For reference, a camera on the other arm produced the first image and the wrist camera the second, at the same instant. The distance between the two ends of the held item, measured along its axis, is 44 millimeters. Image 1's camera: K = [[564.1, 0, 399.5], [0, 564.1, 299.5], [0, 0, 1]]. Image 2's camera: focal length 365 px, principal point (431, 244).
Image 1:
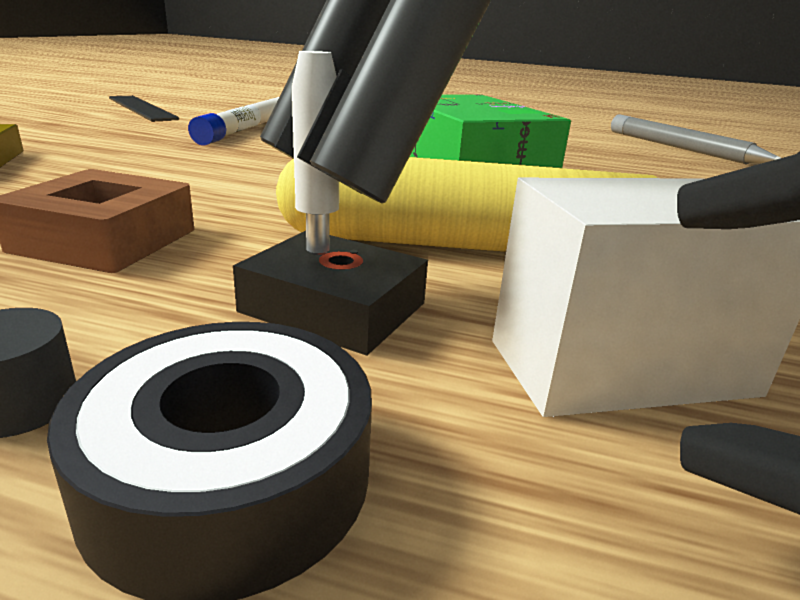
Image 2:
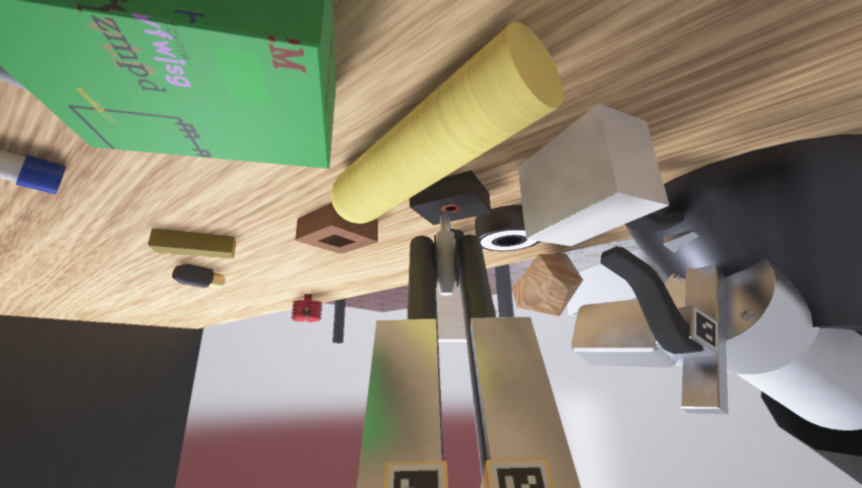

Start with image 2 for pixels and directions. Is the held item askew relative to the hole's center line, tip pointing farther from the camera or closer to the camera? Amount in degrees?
Farther, 0.2°
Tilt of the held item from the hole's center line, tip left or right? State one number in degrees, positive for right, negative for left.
+1.2
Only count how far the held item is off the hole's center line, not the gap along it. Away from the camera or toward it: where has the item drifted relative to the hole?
Away from it
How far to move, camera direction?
4.3 mm toward the camera.
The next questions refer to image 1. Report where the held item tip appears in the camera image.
(318, 252)
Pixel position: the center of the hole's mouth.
(341, 260)
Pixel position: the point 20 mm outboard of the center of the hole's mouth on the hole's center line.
(342, 178)
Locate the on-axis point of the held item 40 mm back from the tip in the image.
(315, 72)
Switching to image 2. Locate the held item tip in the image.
(444, 215)
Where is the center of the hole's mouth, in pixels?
(450, 208)
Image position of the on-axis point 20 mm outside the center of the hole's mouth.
(452, 243)
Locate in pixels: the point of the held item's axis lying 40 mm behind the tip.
(446, 286)
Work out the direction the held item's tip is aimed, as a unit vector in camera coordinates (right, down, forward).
[0.00, -0.94, 0.34]
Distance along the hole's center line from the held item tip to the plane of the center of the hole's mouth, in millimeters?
1.9 mm
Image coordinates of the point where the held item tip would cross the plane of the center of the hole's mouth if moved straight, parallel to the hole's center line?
(444, 212)
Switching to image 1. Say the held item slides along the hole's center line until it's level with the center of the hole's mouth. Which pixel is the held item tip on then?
(318, 259)
